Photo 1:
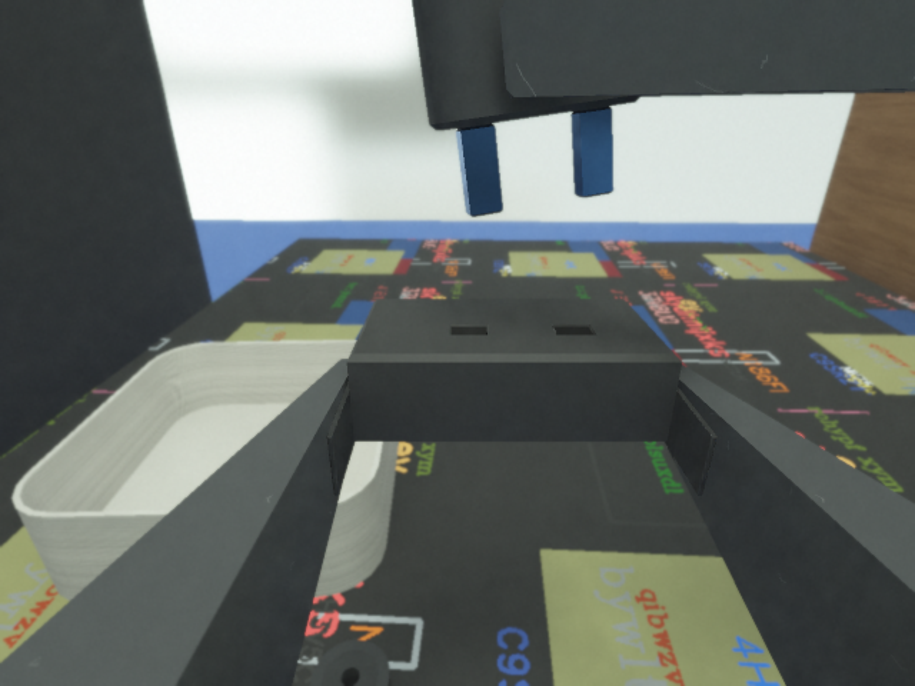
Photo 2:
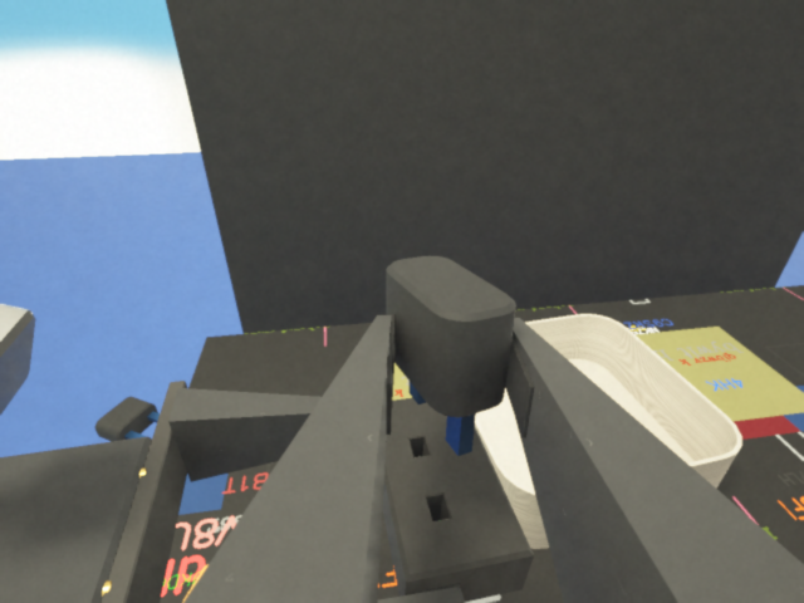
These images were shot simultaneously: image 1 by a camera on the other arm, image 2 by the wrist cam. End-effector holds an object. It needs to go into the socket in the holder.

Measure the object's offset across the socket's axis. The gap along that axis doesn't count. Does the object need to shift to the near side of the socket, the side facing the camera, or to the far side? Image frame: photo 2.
far
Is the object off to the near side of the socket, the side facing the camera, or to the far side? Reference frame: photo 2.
near
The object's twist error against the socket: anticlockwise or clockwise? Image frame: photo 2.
The twist error is anticlockwise.
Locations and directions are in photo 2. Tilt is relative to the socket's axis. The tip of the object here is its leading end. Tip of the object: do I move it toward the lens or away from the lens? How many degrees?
Away from the lens, 7°
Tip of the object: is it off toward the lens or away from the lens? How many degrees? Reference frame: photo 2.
Toward the lens, 7°
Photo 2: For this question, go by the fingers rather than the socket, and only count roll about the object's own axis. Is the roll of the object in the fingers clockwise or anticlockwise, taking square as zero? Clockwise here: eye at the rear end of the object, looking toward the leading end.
Anticlockwise
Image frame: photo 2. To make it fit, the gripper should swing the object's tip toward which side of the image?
Left
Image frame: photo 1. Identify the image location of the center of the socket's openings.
(521, 329)
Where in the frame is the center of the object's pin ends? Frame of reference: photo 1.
(540, 204)
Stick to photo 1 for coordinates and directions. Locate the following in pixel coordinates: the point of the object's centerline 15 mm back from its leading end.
(534, 119)
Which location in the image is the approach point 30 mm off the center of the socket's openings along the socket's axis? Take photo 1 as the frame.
(529, 181)
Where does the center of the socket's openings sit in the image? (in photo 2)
(428, 474)
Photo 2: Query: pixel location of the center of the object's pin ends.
(437, 421)
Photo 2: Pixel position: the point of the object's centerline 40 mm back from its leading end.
(445, 285)
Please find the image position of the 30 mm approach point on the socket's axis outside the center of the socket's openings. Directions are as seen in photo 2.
(435, 403)
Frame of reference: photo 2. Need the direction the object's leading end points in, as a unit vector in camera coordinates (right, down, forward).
[-0.01, 0.91, 0.42]
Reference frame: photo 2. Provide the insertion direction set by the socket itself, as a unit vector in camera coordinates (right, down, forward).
[-0.04, 0.85, 0.53]
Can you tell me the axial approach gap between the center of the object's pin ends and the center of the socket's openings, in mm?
25.7 mm
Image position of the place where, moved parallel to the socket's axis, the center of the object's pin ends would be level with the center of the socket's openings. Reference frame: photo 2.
(430, 480)
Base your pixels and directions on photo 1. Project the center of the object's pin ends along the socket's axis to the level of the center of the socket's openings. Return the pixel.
(532, 329)
